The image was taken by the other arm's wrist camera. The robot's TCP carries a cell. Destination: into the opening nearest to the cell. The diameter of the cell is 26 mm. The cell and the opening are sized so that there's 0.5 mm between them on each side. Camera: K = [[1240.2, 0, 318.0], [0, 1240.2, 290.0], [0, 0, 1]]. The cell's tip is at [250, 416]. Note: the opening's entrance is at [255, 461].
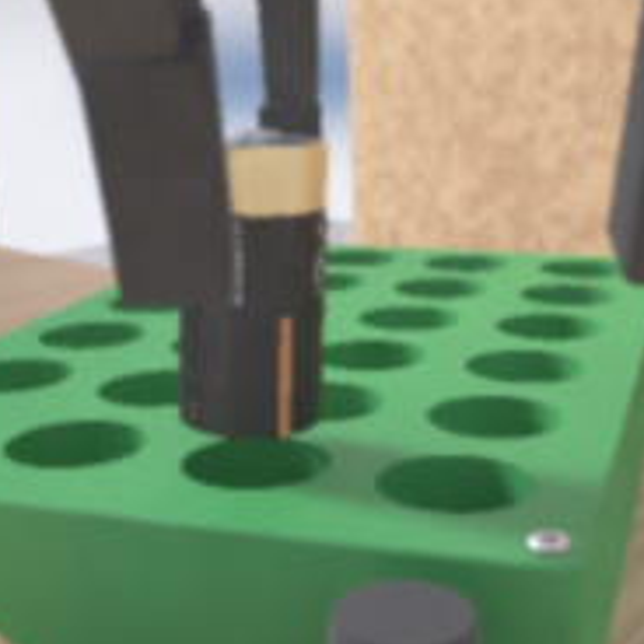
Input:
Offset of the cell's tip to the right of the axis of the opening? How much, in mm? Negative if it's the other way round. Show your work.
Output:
Leading end at [250, 416], opening at [255, 461]
Gap along the axis ≈ 6.6 mm
Pushed straight in, it lands at [251, 450]
Its miss has a component of 3.7 px left
Scale that way ≈ 5.57 px/mm
Offset = 3.7 / 5.57 = 0.7 mm
Answer: -0.7
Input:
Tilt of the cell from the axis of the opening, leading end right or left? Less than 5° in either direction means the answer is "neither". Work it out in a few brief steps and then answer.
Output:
Leading end at [250, 416]
50 mm back along its center line: [253, 139]
If it were straight, that would be at [241, 139]
The difference has a component of 12.2 px right
At about 5.83 px/mm, that's 12.2 / 5.83 = 2.1 mm
Its back end leans asin(2.1 / 50) = 2° that way, so its leading end points left
Answer: neither
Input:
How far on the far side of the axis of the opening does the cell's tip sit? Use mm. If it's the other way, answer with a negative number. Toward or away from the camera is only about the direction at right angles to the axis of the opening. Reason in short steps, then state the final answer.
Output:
Leading end at [250, 416], opening at [255, 461]
Gap along the axis ≈ 6.6 mm
Pushed straight in, it lands at [251, 450]
Its miss has a component of 11.1 px to the far side
Scale that way ≈ 1.95 px/mm
Offset = 11.1 / 1.95 = 5.7 mm
Answer: 5.7
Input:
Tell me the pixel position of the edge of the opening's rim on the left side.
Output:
[179, 464]
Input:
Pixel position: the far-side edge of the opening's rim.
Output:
[254, 436]
